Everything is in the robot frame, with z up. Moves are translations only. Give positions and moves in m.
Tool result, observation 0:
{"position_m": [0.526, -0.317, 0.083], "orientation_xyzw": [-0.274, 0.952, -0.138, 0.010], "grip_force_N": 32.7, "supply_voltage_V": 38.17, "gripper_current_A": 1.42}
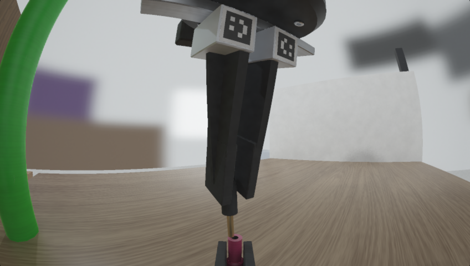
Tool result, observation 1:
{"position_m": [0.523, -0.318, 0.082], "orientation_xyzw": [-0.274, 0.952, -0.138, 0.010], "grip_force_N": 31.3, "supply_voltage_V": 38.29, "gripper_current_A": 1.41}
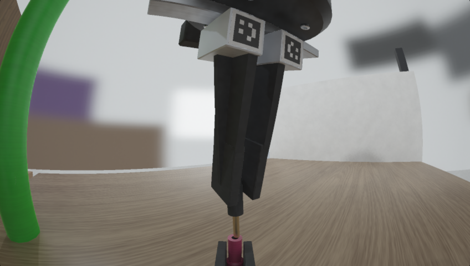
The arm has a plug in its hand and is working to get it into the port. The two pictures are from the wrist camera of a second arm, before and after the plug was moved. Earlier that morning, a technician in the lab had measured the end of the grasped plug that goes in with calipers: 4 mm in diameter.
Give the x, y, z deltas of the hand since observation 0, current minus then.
[-0.003, -0.001, -0.001]
